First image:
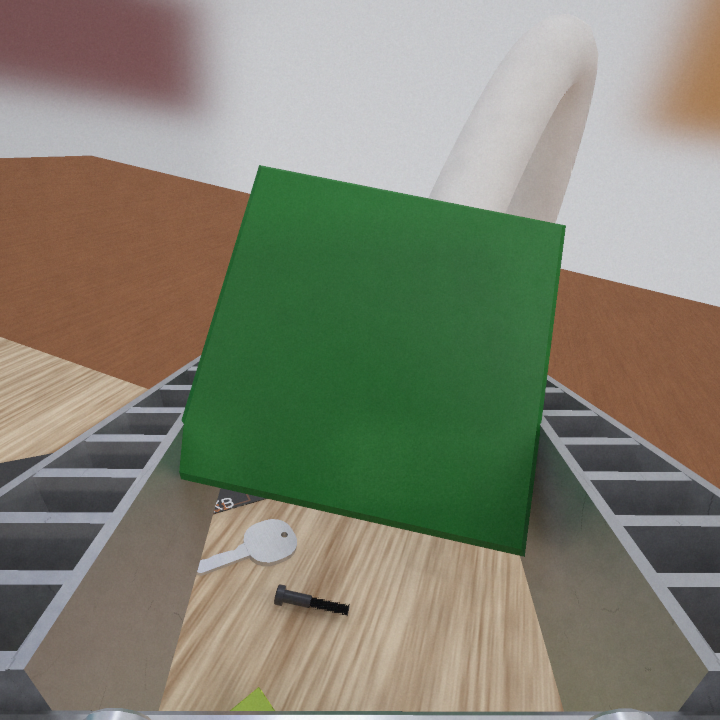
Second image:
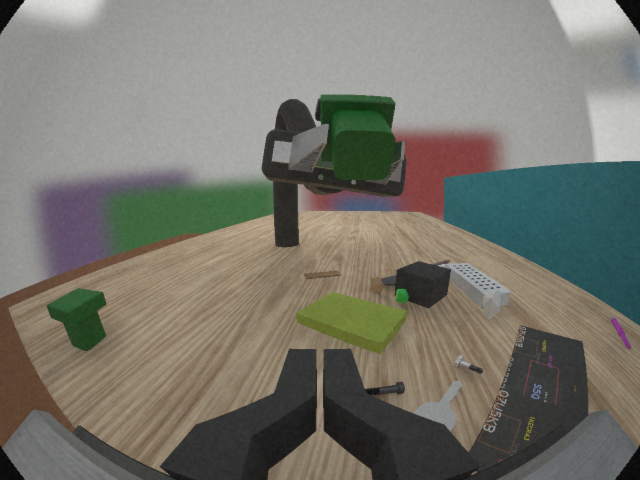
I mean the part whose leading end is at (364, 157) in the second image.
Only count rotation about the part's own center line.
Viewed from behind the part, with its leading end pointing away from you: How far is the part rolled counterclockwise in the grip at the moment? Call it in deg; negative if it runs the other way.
-12
